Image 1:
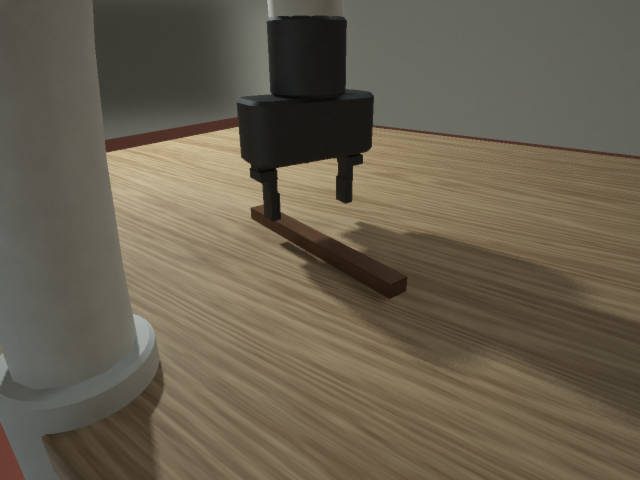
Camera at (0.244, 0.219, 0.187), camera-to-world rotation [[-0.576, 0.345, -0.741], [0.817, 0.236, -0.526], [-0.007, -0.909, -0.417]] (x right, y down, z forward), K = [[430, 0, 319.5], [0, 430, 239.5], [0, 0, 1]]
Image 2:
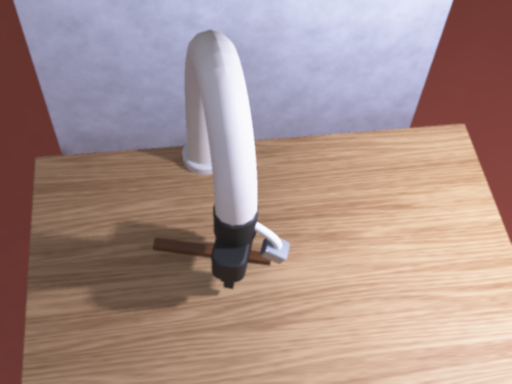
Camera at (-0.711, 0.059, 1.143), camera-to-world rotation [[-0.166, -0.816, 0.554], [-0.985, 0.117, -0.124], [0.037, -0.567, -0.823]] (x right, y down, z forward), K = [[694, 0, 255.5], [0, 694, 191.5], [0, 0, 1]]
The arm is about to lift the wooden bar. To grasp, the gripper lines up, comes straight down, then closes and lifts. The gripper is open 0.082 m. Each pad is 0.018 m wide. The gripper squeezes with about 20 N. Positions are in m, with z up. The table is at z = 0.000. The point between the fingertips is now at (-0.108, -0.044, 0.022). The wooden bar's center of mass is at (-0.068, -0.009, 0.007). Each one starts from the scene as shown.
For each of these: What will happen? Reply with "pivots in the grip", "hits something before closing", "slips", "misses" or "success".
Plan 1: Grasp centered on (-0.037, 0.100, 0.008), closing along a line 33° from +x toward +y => slips
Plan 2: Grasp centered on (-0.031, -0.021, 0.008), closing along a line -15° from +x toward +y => hits something before closing
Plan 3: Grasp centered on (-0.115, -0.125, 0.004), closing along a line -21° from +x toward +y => misses
